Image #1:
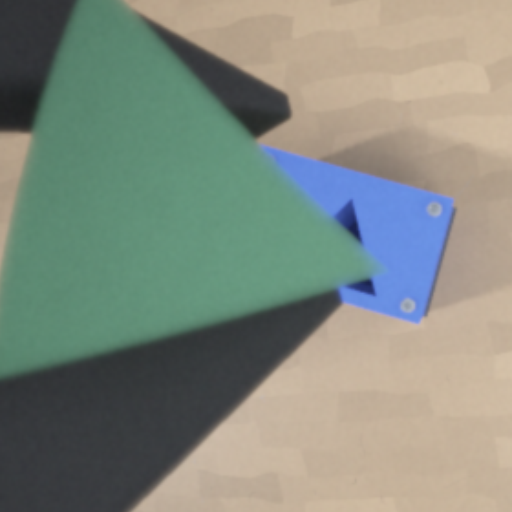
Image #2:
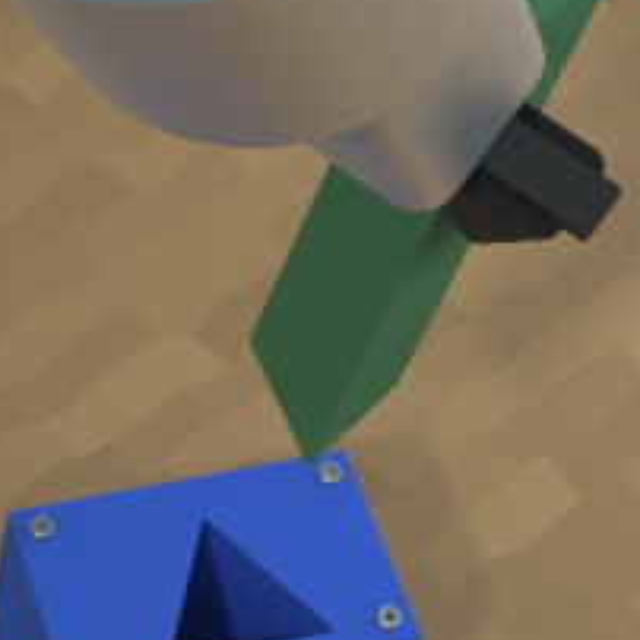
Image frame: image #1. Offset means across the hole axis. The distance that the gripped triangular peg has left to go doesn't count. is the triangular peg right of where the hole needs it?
yes
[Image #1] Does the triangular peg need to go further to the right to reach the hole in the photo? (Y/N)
N
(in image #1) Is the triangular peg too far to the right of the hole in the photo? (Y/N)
Y
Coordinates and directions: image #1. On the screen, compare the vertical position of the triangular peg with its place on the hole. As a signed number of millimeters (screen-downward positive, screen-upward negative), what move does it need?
+1.8 mm
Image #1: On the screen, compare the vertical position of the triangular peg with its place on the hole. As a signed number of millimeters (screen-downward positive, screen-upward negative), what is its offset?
-1.8 mm
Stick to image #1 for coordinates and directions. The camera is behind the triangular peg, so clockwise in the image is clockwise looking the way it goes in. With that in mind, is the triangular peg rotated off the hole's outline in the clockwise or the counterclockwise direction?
It's rotated off in the counterclockwise direction.
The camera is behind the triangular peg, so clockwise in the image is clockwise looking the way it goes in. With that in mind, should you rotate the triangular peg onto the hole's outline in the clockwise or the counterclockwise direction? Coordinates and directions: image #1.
Rotate it in the clockwise direction.
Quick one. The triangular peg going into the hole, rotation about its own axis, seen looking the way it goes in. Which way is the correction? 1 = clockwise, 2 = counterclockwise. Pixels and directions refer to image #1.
1
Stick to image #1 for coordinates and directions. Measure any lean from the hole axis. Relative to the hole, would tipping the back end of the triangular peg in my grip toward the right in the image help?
No
